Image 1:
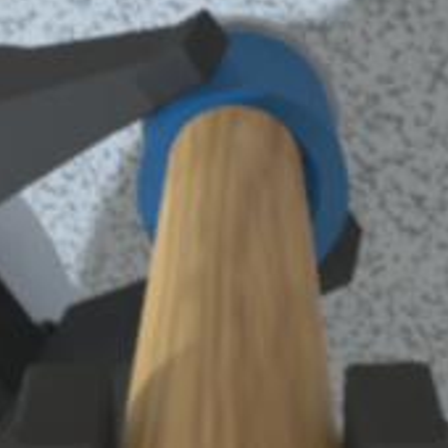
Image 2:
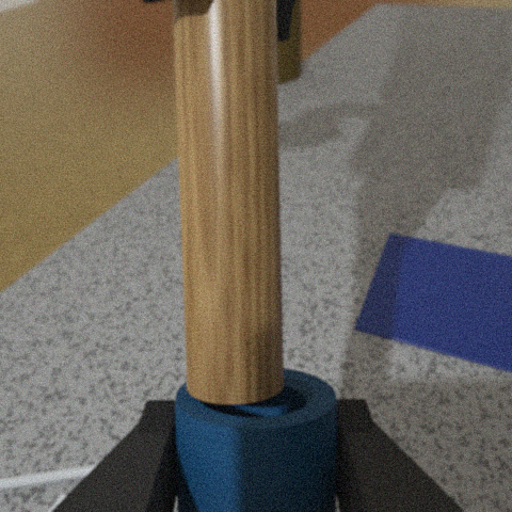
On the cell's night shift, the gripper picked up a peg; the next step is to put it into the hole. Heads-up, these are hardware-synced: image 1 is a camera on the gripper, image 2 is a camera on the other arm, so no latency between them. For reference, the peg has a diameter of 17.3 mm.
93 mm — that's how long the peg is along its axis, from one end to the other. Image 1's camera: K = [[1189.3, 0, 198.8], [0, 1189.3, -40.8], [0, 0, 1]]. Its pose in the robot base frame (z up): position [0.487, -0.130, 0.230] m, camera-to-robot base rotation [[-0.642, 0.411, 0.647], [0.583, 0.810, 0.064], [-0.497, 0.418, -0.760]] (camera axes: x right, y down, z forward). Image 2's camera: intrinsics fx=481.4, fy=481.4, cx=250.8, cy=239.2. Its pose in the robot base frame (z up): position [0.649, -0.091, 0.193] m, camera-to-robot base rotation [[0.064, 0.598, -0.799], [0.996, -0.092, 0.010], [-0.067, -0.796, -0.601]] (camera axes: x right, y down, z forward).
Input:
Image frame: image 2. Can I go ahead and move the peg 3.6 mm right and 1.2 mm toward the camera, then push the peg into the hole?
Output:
Yes. It's already straight, so go ahead.
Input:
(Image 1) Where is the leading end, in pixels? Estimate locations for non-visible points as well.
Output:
(234, 169)
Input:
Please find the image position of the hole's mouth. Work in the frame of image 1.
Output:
(243, 192)
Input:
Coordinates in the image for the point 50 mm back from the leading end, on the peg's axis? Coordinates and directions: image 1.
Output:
(232, 369)
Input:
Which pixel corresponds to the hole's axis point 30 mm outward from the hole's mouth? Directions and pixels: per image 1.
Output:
(248, 300)
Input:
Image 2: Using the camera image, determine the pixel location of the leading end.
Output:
(235, 384)
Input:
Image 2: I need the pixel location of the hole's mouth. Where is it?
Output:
(255, 392)
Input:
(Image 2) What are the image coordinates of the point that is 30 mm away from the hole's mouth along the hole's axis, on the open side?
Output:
(254, 222)
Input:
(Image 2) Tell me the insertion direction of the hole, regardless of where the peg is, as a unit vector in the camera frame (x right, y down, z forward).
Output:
[0.01, 1.00, 0.07]
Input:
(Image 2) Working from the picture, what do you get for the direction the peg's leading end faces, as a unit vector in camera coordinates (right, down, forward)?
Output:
[0.03, 1.00, 0.07]
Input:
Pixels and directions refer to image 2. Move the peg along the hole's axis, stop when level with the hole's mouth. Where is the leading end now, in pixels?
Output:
(235, 390)
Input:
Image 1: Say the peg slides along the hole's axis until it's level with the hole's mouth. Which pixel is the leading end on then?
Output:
(234, 166)
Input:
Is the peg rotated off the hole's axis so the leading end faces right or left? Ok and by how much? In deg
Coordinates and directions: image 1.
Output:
Right, 1°
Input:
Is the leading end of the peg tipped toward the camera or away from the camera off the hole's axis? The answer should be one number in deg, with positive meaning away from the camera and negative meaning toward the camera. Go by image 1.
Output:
1
